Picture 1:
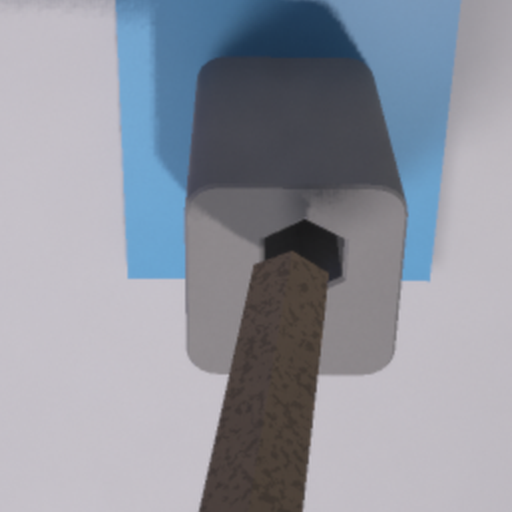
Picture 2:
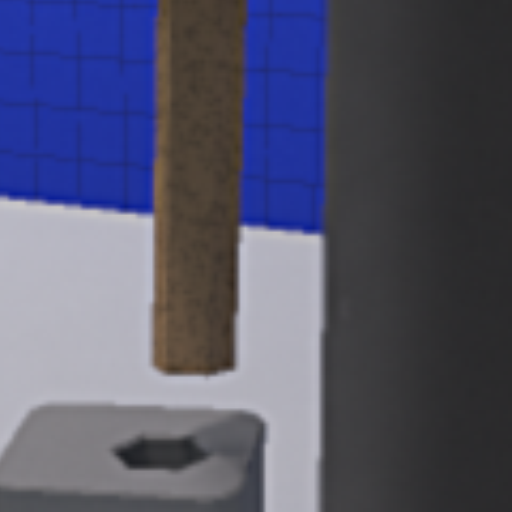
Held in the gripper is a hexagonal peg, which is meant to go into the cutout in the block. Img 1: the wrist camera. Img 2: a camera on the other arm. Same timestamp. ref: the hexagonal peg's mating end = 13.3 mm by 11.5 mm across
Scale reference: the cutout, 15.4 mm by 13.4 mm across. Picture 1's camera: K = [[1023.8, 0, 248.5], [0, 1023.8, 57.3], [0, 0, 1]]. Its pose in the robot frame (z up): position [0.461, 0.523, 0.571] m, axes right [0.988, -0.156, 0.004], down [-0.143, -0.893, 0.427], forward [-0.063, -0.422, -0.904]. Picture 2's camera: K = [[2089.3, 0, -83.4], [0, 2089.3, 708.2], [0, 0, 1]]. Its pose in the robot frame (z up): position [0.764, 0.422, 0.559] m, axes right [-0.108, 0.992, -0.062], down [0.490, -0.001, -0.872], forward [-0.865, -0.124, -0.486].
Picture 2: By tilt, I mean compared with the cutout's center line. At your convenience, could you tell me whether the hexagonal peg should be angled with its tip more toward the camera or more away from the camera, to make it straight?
Away
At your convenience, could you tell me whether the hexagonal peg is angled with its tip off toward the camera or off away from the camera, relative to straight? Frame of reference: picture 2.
Toward
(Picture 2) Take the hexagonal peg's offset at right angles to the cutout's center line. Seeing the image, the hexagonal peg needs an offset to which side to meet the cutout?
The left
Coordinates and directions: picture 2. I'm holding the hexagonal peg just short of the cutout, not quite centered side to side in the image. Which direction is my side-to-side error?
Rightward.
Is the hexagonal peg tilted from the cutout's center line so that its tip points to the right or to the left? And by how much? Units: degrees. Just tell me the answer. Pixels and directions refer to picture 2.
Left, 1 degree
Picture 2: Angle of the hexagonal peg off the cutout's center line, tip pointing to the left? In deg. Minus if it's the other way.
1
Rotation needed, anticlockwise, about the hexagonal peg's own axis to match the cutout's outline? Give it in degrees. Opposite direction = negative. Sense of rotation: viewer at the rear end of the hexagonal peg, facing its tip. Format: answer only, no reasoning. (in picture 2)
1
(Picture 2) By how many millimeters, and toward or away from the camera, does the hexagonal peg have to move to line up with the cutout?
2 mm toward the camera.
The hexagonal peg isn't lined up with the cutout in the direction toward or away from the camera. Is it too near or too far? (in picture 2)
Too far
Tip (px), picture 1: (289, 286)
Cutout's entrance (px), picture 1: (303, 259)
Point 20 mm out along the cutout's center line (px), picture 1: (310, 340)
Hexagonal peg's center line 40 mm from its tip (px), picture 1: (255, 497)
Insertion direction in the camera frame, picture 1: [0.00, -0.43, 0.90]
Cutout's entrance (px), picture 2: (161, 451)
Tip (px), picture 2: (193, 368)
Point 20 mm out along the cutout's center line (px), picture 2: (161, 329)
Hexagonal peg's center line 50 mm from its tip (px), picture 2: (201, 30)
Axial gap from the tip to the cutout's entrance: 13 mm
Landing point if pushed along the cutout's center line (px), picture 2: (193, 445)
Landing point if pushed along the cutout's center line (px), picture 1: (286, 237)
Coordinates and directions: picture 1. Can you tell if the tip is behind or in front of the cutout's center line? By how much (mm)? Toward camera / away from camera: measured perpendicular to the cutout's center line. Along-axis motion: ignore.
In front, 5 mm
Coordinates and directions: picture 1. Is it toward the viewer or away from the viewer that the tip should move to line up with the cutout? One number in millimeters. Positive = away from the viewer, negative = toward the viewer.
5
